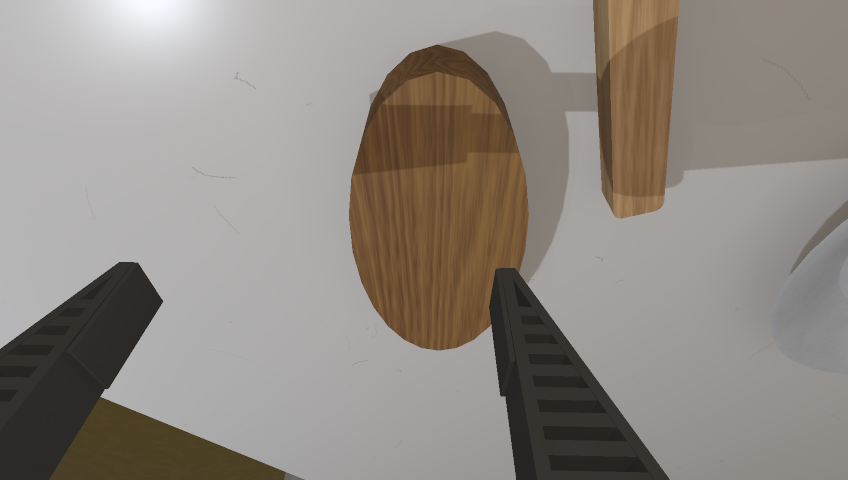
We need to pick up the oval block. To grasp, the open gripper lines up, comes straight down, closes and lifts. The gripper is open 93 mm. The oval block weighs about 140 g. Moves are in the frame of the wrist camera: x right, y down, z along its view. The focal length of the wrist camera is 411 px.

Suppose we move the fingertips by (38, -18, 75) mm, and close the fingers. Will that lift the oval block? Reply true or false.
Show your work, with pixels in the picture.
Open fingertips: (343, 225) and (547, 228)
Their height above the table: 13 mm
Way in: clear.
The fingers overlap it by 14 mm from their tips.
Width at the pads: 74 mm
Once gripped, the pads press on it head-on.
Weight: about 140 g
Center of mass: (438, 231), 2 mm horizontally from the middle of where it's gripped
The pads can hold that.
Answer: true

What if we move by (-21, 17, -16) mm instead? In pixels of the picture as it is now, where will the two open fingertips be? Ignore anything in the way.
(14, 360) and (411, 368)

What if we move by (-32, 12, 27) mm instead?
(109, 309) and (382, 313)

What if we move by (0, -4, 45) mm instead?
(229, 260) and (472, 264)

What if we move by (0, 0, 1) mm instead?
(154, 282) and (491, 287)

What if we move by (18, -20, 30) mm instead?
(261, 215) and (530, 219)
